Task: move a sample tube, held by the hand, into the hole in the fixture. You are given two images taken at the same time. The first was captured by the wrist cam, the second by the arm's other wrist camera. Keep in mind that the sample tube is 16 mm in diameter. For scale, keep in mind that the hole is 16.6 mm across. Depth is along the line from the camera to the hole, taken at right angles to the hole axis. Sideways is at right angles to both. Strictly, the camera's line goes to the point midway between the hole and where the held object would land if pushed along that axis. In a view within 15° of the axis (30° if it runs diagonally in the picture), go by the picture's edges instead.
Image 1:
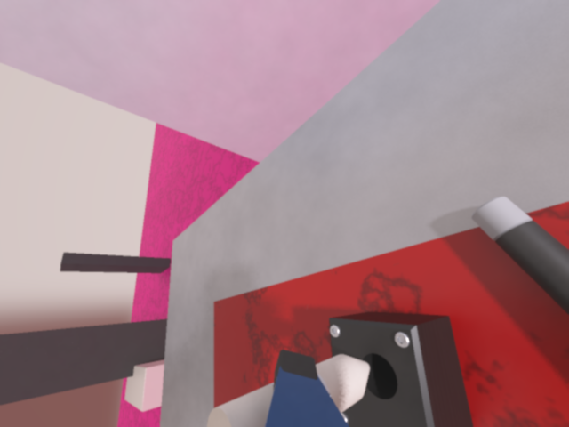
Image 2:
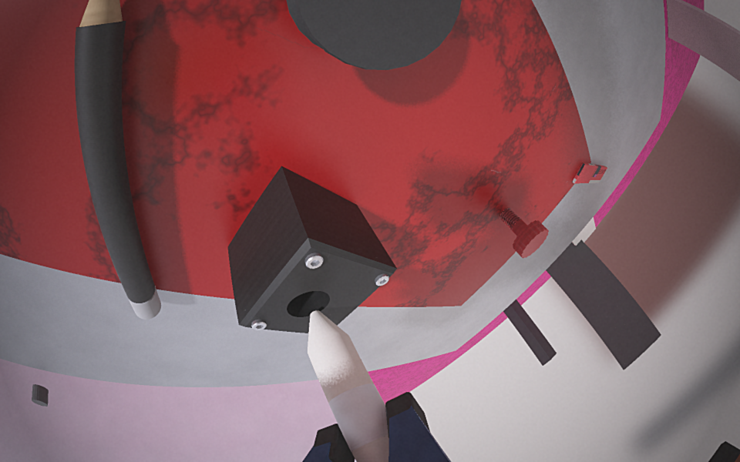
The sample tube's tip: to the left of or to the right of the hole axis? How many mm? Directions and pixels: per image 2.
1.2 mm right

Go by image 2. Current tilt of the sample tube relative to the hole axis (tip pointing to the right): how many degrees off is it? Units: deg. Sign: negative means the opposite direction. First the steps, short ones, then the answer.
Tip at [315, 313]
50 mm back along its center line: [373, 437]
If it were straight, that would be at [369, 439]
The difference has a component of 4.6 px to the right
At about 3.24 px/mm, that's 4.6 / 3.24 = 1.4 mm
Its rear end leans asin(1.4 / 50) = 2° that way, so its tip points to the left
Answer: -2

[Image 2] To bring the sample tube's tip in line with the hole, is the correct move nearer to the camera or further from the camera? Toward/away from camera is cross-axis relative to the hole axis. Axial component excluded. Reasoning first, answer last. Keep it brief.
Image 2: tip at [315, 313], hole at [308, 304]
Image 1: tip at [365, 366], hole at [377, 375]
Let g be the gap along the axis, d the offset away from image 2's camera, and s the offset to the right in image 2
s ≈ 1.2 mm
In image 2 it looks 4.1 mm out along the axis: 0.86 g + 0.52 d = 4.1
In image 1 it looks -4.6 mm across the axis (down is positive): -0.96 d + 0.28 s = -4.6
Solving: g = 1.7 mm, d = 5.1 mm
Answer: nearer

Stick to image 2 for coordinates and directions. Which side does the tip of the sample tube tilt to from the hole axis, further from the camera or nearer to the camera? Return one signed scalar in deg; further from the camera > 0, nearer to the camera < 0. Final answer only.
3
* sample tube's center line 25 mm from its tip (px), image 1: [330, 386]
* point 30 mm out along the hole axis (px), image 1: [333, 397]
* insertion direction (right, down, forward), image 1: [0.75, 0.18, 0.63]
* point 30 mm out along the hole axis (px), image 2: [337, 379]
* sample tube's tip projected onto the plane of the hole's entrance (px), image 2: [314, 310]
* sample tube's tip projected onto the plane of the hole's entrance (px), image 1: [367, 365]
